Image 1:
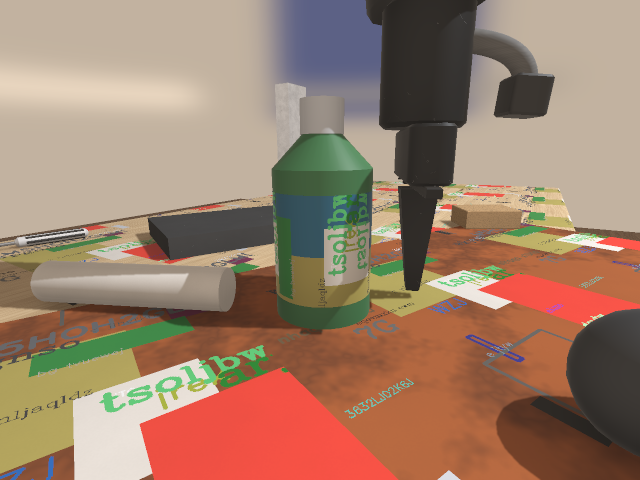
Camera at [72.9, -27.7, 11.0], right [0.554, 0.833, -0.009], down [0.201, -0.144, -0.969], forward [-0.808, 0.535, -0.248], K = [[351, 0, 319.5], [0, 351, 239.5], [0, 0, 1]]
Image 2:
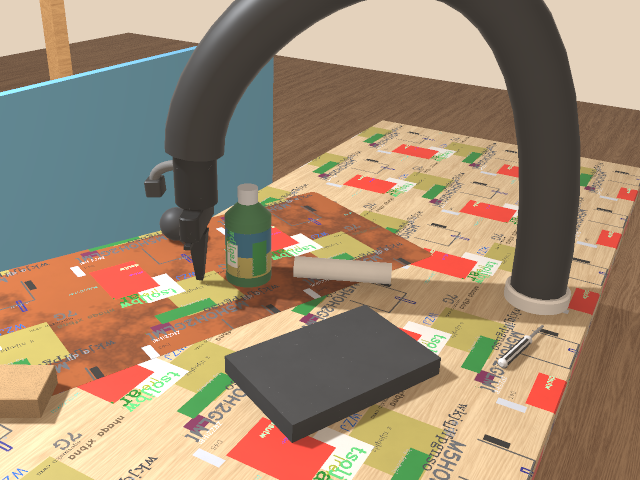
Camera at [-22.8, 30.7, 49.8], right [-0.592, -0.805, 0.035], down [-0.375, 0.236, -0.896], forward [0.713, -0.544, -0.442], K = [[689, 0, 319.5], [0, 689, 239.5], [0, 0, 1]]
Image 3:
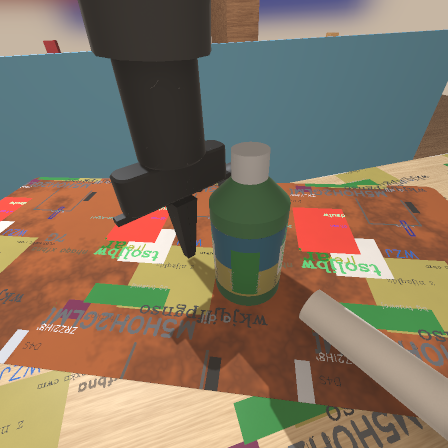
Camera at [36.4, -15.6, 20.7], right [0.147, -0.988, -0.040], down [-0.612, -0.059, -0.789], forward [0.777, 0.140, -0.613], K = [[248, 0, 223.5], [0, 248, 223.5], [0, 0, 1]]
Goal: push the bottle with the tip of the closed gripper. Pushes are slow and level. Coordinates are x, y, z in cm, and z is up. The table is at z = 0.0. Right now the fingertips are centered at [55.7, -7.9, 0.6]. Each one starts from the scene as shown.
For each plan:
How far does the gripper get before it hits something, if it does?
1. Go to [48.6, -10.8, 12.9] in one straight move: All the way
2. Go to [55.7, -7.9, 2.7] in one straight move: All the way
